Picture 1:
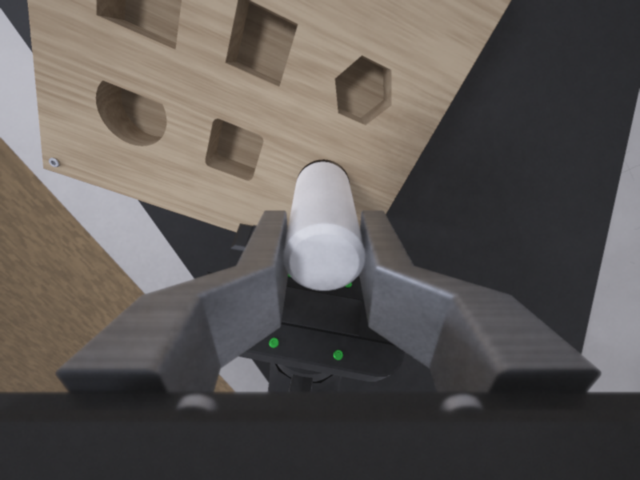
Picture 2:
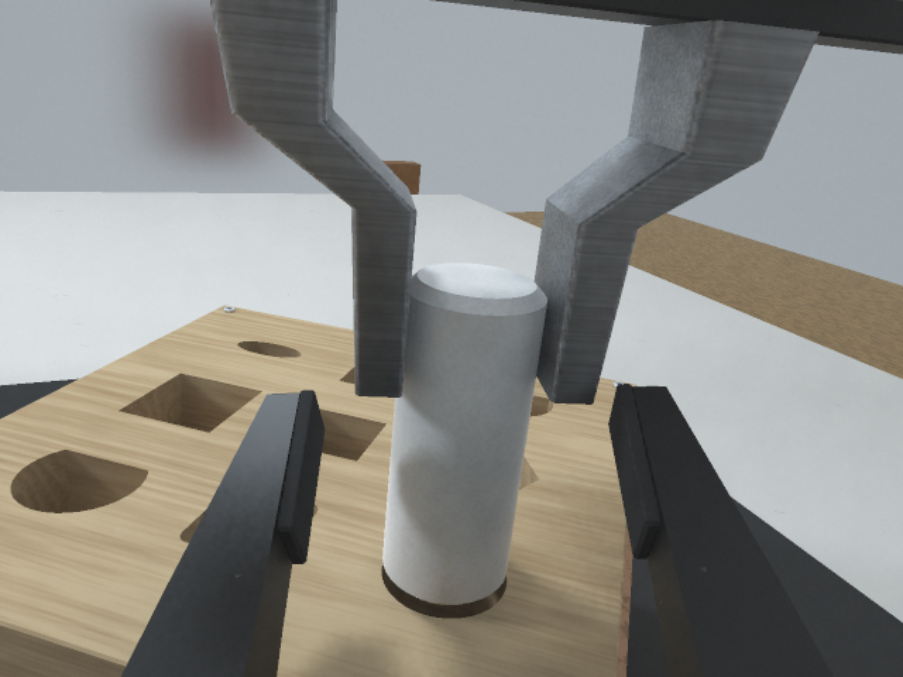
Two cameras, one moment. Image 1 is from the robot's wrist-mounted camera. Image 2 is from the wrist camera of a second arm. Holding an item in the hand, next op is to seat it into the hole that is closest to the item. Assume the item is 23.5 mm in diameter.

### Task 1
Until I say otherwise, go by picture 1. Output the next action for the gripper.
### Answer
It's lined up and straight, so guide it straight in.
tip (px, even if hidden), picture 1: [322, 186]
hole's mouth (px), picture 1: [323, 185]
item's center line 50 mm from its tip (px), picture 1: [324, 249]
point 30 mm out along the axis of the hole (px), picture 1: [323, 216]
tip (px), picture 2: [444, 568]
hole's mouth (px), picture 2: [444, 572]
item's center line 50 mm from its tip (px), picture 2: [472, 321]
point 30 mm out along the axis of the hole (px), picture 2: [460, 433]
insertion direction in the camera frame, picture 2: [-0.10, 0.94, 0.34]
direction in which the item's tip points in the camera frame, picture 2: [-0.10, 0.94, 0.34]
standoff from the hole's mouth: 1.0 mm
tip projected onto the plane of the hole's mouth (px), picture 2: [443, 572]
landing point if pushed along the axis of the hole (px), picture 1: [322, 185]
